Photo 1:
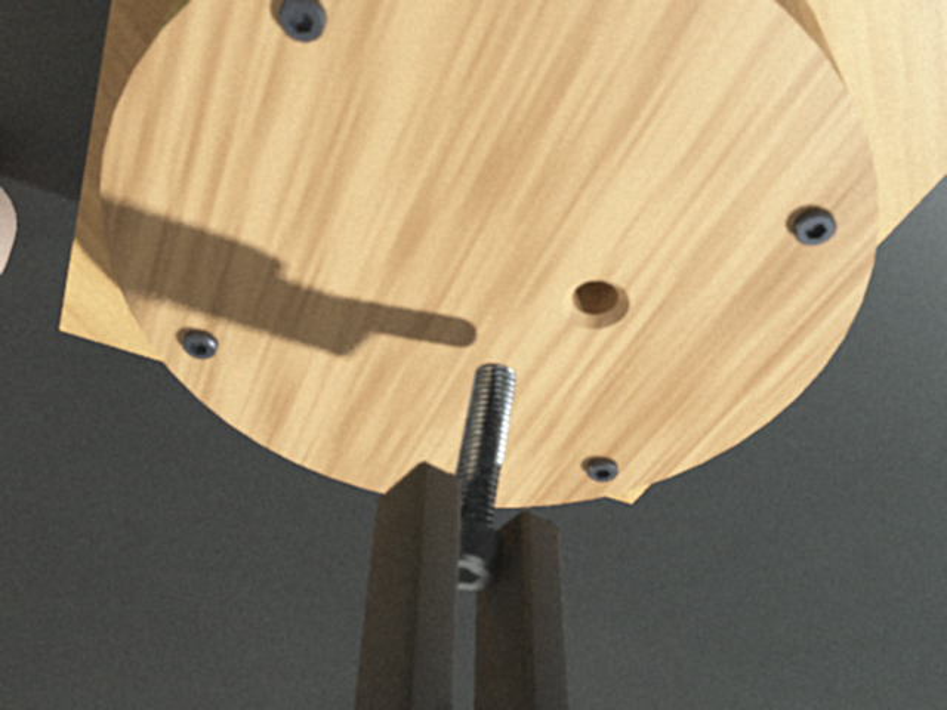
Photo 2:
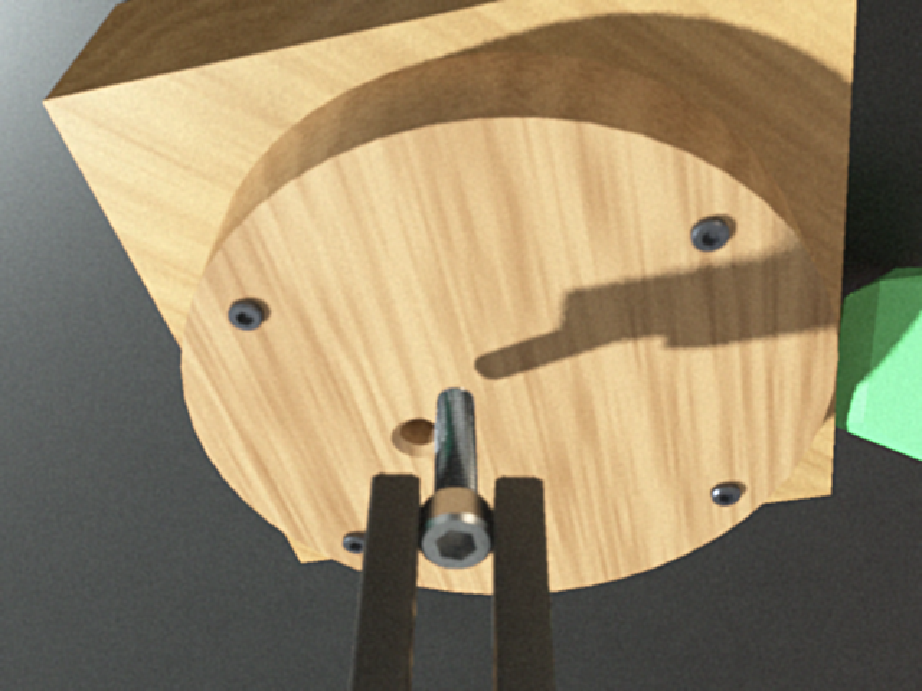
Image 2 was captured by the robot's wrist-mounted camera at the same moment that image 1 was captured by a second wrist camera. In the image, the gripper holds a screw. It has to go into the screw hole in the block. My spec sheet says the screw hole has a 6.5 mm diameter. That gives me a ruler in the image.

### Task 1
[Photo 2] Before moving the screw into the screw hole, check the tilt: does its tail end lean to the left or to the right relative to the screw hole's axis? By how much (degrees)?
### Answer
Right, 1°
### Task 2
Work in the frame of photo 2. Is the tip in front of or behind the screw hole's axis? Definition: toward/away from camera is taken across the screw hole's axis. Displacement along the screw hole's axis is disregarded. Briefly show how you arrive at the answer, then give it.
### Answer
Photo 2: tip at [455, 401], screw hole at [419, 438]
Photo 1: tip at [495, 374], screw hole at [595, 304]
Let g be the gap along the axis, d the offset away from photo 2's camera, and s the offset to the right in photo 2
s ≈ 5.3 mm
In photo 2 it looks -5.7 mm out along the axis: 0.73 g + 0.68 d - 0.02 s = -5.7
In photo 1 it looks 8.7 mm out along the axis: 0.68 g - 0.51 d - 0.53 s = 8.7
Solving: g = 6.0 mm, d = -14.6 mm
Answer: In front
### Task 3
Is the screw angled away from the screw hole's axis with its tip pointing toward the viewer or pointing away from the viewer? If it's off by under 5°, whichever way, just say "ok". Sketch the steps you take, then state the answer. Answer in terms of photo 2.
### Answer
If it were straight, the screw would be seen about 45° from end-on
It's seen about 35° from end-on
Its tail end leans 45 - 35 = 10° toward the viewer, so its tip points away from the viewer
Answer: Away
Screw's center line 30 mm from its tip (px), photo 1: [459, 574]
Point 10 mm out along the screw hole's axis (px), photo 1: [598, 357]
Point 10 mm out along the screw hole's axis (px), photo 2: [416, 485]
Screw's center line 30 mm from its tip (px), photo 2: [456, 544]
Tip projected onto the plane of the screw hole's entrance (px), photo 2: [456, 374]
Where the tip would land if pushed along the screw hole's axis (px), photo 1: [497, 343]
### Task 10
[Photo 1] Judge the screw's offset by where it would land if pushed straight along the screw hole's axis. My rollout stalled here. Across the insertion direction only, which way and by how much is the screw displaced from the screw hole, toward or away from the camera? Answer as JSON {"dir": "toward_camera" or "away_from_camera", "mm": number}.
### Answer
{"dir": "away_from_camera", "mm": 7.3}
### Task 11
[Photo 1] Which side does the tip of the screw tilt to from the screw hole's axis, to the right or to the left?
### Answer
Right
